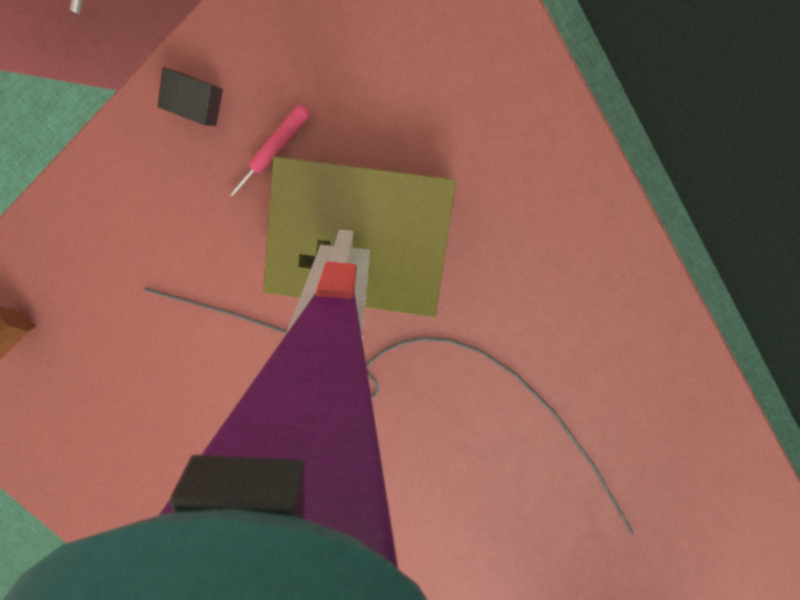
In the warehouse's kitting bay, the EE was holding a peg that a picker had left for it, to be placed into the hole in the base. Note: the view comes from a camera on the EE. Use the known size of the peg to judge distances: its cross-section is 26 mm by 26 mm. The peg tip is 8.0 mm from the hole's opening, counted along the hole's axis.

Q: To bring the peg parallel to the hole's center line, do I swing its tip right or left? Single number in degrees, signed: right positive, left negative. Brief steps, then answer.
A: Tip at [345, 253]
10 mm back along its center line: [343, 260]
If it were straight, that would be at [341, 254]
The difference has a component of 2.0 px right
At about 1.93 px/mm, that's 2.0 / 1.93 = 1.0 mm
Its tail end leans asin(1.0 / 10) = 6° that way, so its tip points left
So: +6

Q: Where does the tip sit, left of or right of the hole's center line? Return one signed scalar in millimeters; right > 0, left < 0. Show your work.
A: Tip at [345, 253], hole at [321, 263]
Gap along the axis ≈ 8.0 mm
Pushed straight in, it lands at [348, 253]
Its miss has a component of 26.8 px right
Scale that way ≈ 1.78 px/mm
Offset = 26.8 / 1.78 = 15.1 mm
So: +15.1

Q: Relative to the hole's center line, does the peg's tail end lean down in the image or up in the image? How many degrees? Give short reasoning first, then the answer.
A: Tip at [345, 253]
10 mm back along its center line: [343, 260]
If it were straight, that would be at [341, 254]
The difference has a component of 6.3 px down in the image
At about 1.97 px/mm, that's 6.3 / 1.97 = 3.2 mm
Its tail end leans asin(3.2 / 10) = 19° that way, so its tip points up in the image
So: down, 19 degrees

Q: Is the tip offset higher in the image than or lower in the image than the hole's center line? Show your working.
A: Tip at [345, 253], hole at [321, 263]
Gap along the axis ≈ 8.0 mm
Pushed straight in, it lands at [348, 253]
Its miss has a component of 10.8 px up in the image
Scale that way ≈ 1.81 px/mm
Offset = 10.8 / 1.81 = 6.0 mm
So: higher

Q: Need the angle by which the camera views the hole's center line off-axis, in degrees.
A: 16 degrees

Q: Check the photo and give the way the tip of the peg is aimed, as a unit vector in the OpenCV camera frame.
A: [-0.04, -0.47, 0.88]

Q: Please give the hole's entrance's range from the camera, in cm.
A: 23.8 cm

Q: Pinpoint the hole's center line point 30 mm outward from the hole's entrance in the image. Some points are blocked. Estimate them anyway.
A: [305, 268]

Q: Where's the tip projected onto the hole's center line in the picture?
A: [317, 264]
